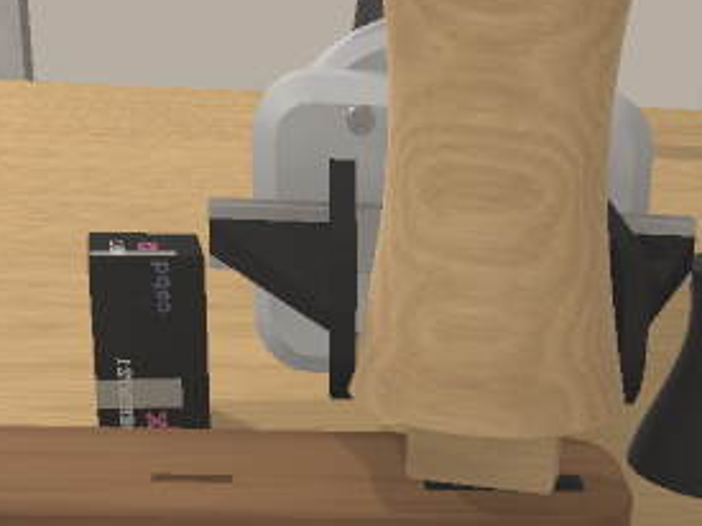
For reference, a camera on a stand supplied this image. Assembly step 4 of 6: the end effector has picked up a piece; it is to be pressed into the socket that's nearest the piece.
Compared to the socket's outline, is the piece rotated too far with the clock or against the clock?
with
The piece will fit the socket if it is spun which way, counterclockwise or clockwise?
counterclockwise
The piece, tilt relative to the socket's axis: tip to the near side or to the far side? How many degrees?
1.7 degrees to the far side
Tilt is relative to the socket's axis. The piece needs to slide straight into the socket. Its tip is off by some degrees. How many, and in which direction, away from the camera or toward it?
1.7 degrees, away from the camera.
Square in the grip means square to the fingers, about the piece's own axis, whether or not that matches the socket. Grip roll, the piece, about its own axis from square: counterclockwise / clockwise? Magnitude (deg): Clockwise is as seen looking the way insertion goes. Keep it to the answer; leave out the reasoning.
15.2 degrees clockwise
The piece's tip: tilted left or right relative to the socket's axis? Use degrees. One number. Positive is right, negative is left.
-0.2
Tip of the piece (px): (482, 480)
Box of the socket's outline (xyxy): [426, 474, 582, 490]
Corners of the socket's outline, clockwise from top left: (426, 474), (576, 476), (582, 490), (428, 488)
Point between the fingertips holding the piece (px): (490, 338)
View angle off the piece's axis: 67.4 degrees
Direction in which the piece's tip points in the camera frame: [-0.07, 0.90, 0.42]
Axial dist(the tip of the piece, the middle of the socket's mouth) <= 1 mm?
Yes
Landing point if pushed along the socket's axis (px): (482, 482)
